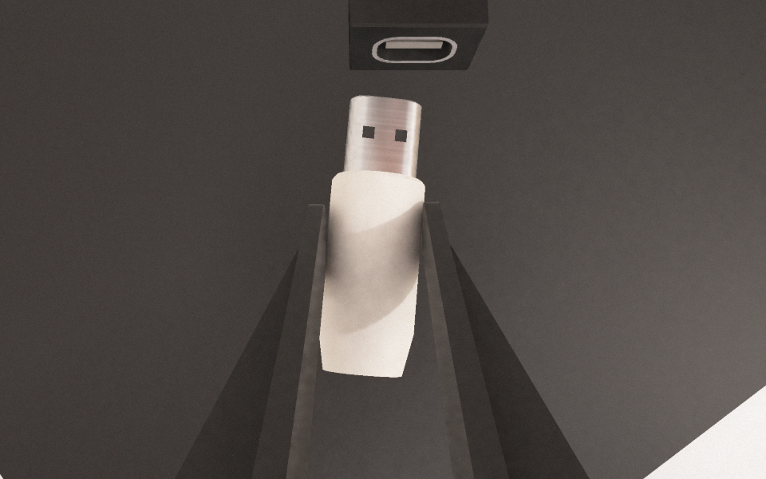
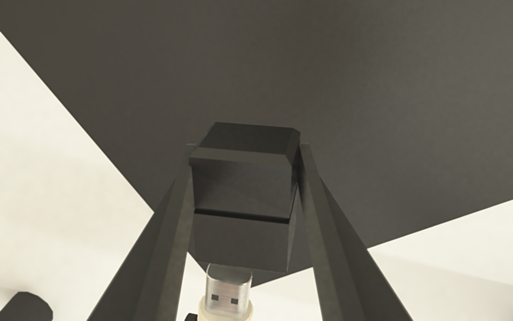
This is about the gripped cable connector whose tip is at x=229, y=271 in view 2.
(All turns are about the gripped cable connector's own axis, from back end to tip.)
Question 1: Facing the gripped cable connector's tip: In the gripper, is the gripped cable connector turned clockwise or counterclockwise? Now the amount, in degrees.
Counterclockwise, 5°
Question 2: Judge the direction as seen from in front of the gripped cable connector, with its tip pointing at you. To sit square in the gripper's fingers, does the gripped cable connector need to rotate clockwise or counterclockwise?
Clockwise
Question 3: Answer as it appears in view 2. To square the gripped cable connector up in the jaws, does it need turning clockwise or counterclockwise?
Clockwise
